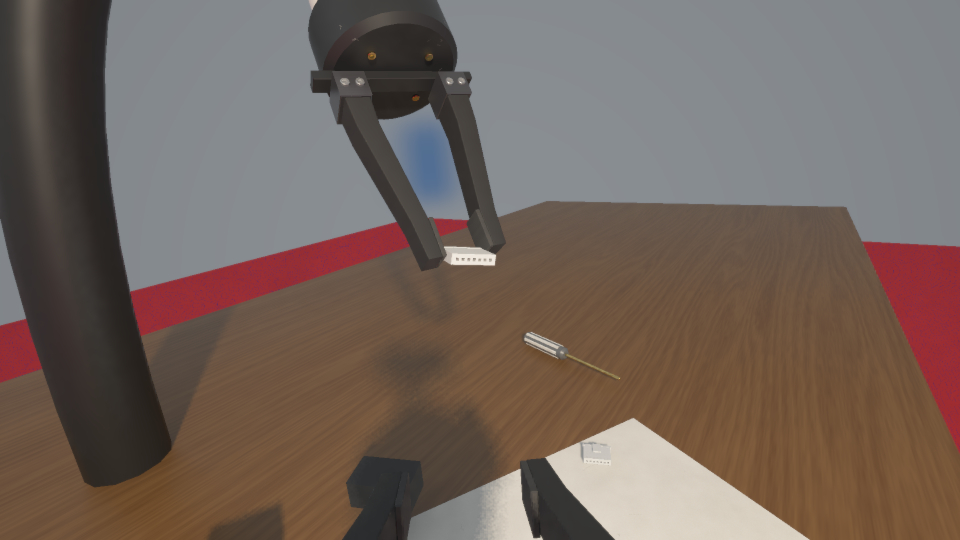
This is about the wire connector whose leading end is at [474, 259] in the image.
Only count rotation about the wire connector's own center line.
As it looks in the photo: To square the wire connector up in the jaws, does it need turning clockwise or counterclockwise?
counterclockwise
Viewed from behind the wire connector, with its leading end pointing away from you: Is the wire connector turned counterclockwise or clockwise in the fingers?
counterclockwise
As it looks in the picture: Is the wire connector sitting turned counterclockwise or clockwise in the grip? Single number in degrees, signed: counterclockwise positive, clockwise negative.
-12
